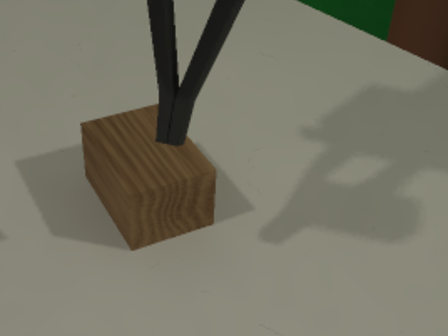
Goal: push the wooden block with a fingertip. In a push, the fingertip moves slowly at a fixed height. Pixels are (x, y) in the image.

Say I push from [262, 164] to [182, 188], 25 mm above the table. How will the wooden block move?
It slides, and turns clockwise by about 20° (seen from above).
